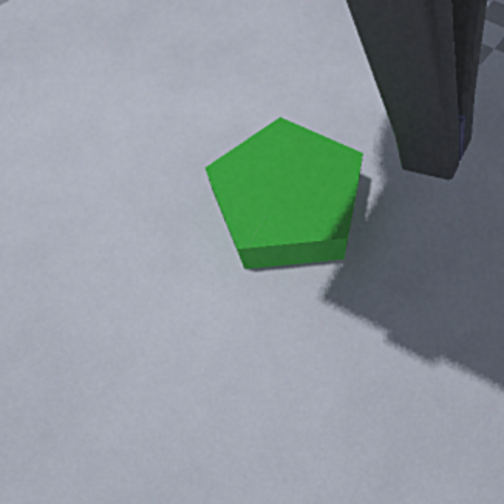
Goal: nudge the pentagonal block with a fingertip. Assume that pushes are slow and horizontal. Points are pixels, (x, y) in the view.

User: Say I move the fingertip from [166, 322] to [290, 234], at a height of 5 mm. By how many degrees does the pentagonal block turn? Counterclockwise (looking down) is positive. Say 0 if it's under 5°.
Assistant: 26
